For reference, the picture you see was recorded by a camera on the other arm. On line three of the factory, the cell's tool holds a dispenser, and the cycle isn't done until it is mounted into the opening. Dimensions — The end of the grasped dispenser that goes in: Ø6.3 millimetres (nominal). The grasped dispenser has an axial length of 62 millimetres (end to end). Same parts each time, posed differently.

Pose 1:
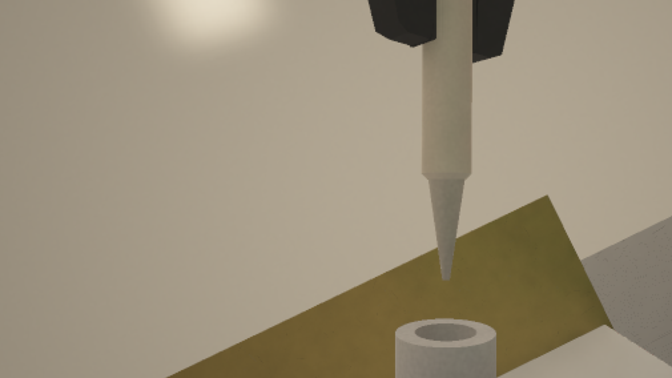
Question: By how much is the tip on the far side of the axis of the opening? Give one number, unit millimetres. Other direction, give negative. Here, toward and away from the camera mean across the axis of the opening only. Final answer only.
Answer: 0.0
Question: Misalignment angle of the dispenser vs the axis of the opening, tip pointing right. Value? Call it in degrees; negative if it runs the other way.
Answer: 0
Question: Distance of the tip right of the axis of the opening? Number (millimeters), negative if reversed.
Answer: 0.0
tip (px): (446, 279)
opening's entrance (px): (445, 331)
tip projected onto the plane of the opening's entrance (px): (445, 331)
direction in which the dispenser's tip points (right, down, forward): [-0.01, 1.00, -0.02]

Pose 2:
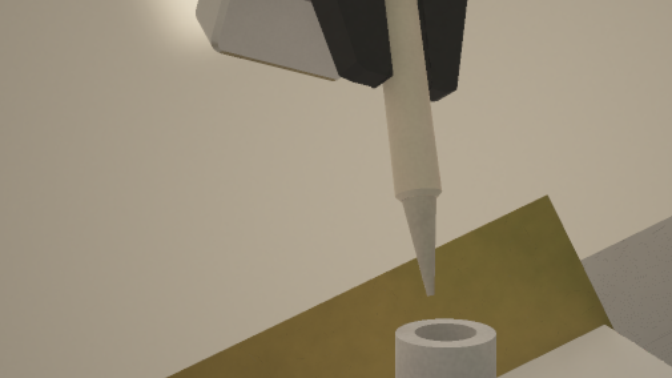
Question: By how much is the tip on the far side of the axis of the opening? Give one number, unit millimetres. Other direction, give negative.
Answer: 1.3
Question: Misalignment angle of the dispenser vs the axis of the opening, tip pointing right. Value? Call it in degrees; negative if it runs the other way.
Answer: 8
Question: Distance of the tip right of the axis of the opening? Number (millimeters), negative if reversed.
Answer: -2.6
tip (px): (430, 295)
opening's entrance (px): (445, 331)
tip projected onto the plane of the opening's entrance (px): (430, 329)
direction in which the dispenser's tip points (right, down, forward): [0.13, 0.97, -0.22]

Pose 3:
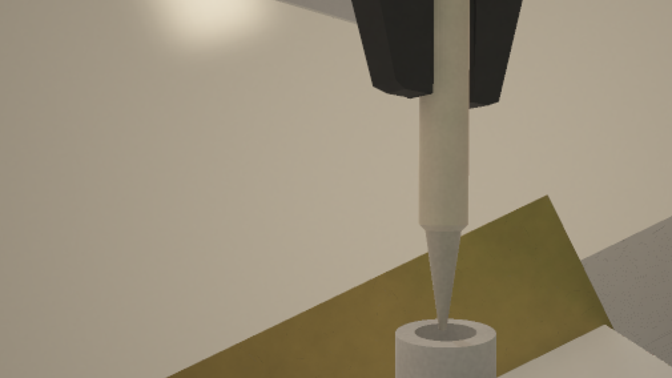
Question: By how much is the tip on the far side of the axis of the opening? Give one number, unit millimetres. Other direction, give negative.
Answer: 0.8
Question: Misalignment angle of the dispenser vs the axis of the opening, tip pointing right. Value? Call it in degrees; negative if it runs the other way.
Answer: 0
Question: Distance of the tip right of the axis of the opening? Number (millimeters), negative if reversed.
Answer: -0.5
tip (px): (442, 329)
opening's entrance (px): (445, 331)
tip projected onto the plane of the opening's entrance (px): (442, 330)
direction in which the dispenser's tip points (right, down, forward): [-0.01, 1.00, -0.01]

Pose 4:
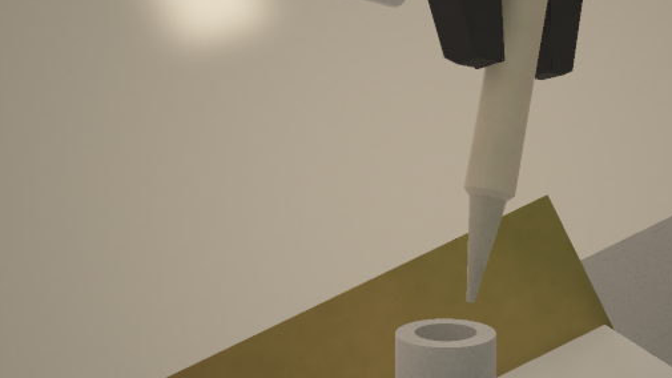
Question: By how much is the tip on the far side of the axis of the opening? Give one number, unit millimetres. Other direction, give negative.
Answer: -4.1
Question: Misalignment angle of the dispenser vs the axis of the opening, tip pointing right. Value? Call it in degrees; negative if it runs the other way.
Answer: -10
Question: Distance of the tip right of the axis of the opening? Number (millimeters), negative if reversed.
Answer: 4.1
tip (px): (470, 301)
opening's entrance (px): (445, 331)
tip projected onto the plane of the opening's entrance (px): (470, 339)
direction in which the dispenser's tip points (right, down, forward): [-0.18, 0.98, -0.10]

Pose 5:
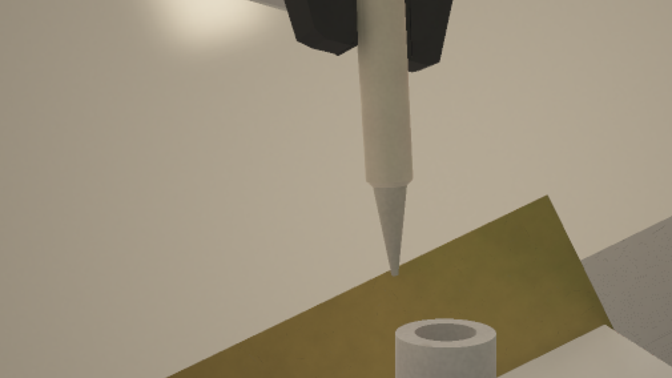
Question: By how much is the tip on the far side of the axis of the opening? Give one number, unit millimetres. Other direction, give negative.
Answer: 9.1
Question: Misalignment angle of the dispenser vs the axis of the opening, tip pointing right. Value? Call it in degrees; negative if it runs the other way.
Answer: 3
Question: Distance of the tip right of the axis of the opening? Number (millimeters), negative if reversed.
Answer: -9.2
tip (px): (394, 274)
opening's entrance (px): (445, 331)
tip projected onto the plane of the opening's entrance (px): (394, 318)
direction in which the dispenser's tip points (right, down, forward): [0.04, 0.99, 0.15]

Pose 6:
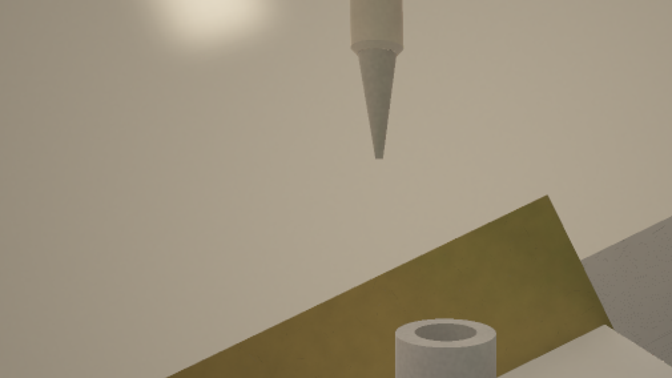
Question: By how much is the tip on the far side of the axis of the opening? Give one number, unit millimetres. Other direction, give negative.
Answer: -3.1
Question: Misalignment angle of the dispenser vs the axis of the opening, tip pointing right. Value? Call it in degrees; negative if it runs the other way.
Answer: 1
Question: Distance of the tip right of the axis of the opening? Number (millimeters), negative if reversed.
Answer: -11.3
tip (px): (379, 158)
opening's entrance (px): (445, 331)
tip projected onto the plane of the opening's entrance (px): (377, 338)
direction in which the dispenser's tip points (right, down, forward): [0.02, 1.00, -0.02]

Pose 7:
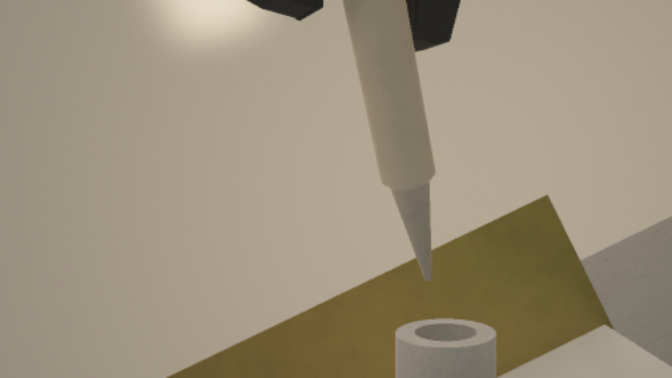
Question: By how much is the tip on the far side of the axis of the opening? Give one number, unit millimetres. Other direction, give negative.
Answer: -1.3
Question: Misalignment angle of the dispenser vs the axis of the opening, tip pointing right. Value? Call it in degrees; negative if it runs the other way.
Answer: 10
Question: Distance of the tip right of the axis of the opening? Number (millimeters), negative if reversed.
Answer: -3.0
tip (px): (428, 279)
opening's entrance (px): (445, 331)
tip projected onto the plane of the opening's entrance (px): (428, 333)
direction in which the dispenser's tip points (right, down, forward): [0.16, 0.94, 0.30]

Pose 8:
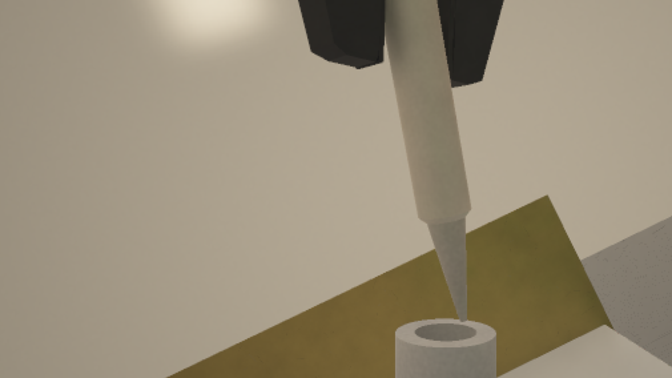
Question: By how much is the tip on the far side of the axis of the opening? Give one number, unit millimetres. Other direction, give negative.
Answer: -3.2
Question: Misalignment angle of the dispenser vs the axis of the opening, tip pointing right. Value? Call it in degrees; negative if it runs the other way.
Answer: 10
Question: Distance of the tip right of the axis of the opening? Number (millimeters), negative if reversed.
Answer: 3.0
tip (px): (463, 320)
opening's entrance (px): (445, 331)
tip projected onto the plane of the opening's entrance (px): (463, 337)
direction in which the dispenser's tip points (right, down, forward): [0.17, 0.98, 0.13]
